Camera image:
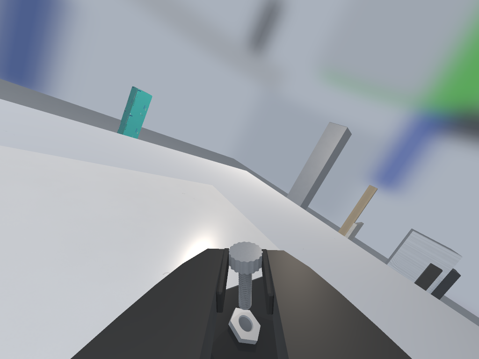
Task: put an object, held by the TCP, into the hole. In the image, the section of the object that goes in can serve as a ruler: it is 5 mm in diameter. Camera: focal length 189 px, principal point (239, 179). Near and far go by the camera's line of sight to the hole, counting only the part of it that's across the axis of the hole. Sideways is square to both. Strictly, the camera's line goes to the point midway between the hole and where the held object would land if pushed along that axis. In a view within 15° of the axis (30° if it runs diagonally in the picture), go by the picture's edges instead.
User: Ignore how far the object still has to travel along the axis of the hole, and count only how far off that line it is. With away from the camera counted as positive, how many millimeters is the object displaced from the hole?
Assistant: -4.9 mm
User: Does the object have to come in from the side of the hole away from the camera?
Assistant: No
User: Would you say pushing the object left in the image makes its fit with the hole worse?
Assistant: Yes
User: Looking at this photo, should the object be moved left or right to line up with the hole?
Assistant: It should be moved right.
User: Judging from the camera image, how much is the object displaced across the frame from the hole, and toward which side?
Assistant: 3.8 mm toward the left
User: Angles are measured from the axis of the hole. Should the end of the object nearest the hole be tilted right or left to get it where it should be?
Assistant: left
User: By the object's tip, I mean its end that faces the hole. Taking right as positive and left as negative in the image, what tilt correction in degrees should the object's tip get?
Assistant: -23°
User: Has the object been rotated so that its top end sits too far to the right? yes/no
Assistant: no
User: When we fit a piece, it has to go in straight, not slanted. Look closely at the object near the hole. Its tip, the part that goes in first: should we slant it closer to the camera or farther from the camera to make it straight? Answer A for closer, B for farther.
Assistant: A
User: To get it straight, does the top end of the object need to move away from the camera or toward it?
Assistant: Away
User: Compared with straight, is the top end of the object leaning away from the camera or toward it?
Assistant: Toward
